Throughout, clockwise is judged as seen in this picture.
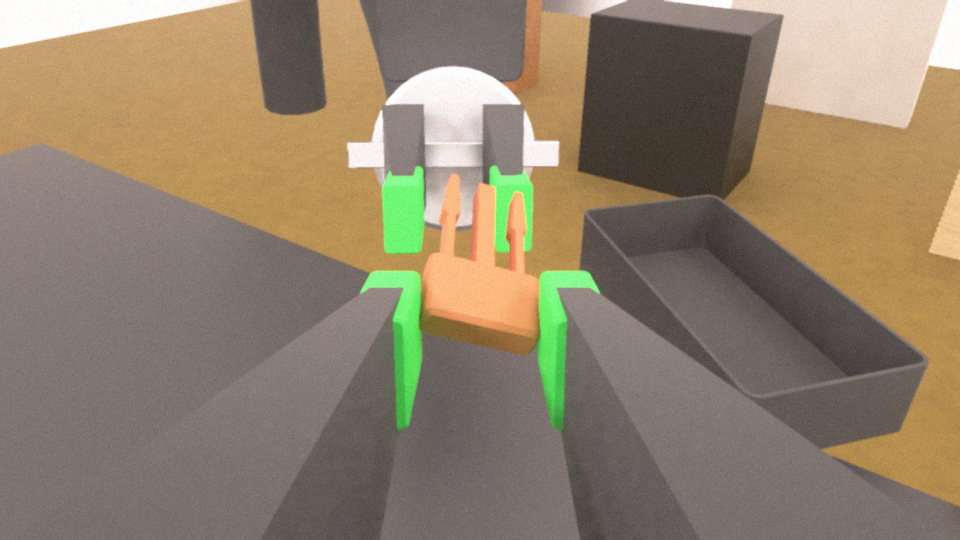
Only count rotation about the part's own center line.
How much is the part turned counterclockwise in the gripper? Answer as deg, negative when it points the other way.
-18
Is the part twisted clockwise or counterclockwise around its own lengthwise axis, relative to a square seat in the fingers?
clockwise
